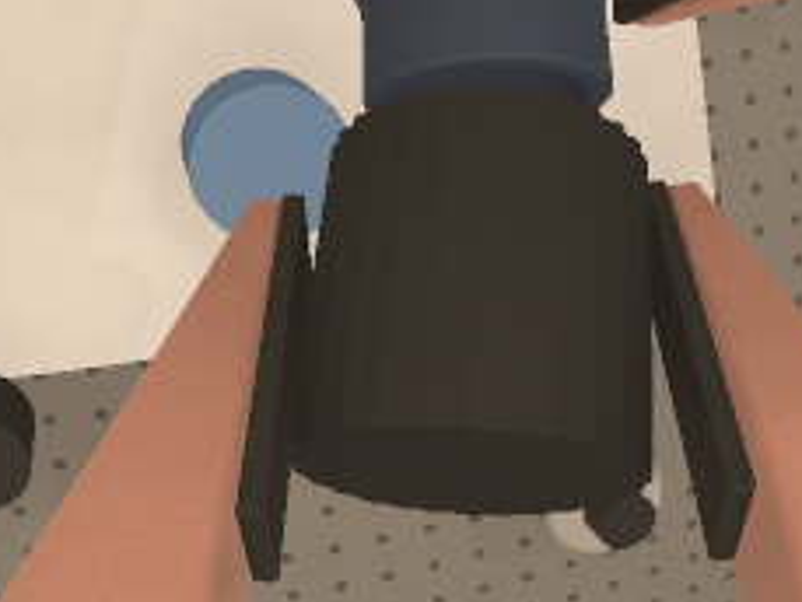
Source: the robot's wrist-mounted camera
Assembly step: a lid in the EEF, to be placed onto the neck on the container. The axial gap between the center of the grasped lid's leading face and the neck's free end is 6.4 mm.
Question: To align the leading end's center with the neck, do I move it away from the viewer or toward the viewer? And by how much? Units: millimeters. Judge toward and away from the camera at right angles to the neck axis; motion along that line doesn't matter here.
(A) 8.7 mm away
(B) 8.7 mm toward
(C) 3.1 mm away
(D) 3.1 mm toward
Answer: D
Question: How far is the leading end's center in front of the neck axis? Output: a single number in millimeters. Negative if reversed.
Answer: -3.1
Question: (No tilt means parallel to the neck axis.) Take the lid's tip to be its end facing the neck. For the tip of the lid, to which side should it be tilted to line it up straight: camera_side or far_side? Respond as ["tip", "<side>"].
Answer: ["tip", "camera_side"]
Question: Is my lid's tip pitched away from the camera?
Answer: Yes.
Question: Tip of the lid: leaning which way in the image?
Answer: Right
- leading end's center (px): (488, 173)
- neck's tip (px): (488, 104)
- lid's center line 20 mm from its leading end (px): (476, 356)
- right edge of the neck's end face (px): (608, 95)
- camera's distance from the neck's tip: 11.4 cm
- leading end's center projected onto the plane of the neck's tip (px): (485, 114)
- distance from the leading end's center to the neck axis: 3.2 mm
